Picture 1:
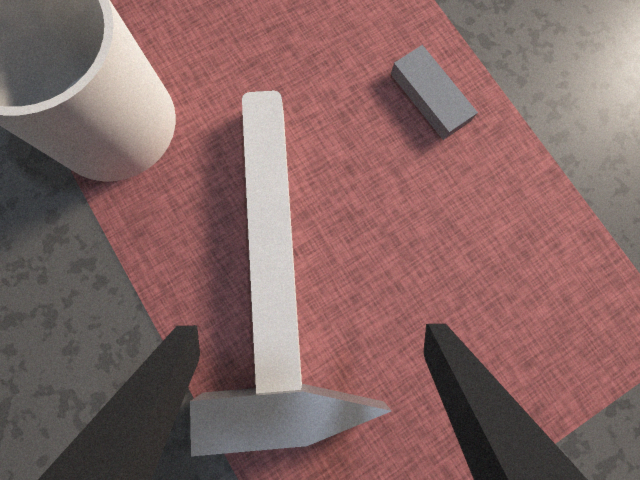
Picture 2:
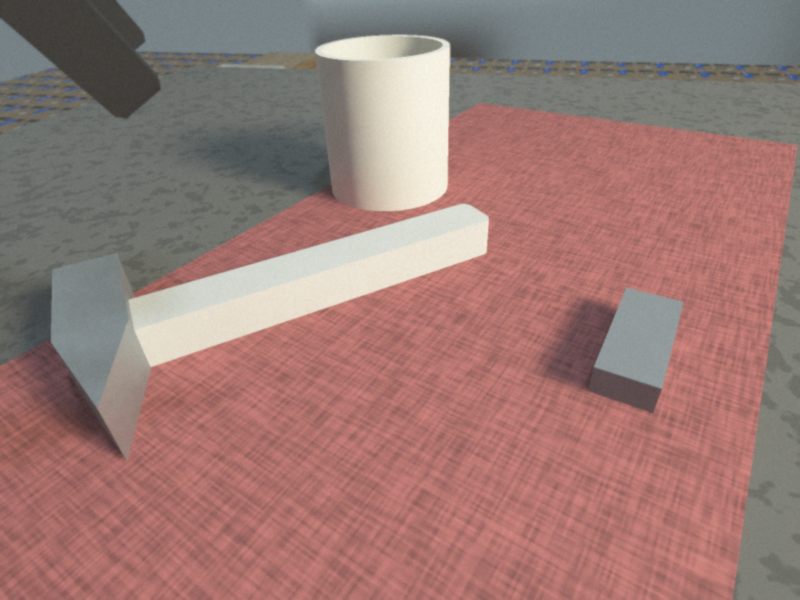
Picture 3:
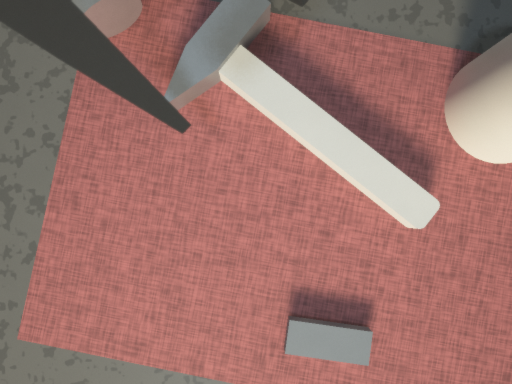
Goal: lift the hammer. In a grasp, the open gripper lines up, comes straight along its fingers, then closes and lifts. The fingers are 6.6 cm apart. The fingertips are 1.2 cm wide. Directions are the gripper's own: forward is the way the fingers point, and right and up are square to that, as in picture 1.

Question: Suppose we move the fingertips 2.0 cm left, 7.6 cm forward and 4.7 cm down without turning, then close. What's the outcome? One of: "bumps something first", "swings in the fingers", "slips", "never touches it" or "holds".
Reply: holds

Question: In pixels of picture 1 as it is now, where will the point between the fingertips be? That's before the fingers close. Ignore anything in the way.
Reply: (271, 336)

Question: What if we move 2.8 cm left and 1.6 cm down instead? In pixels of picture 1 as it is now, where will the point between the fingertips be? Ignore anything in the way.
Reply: (220, 385)

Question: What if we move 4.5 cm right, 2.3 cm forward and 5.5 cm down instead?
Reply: (429, 429)
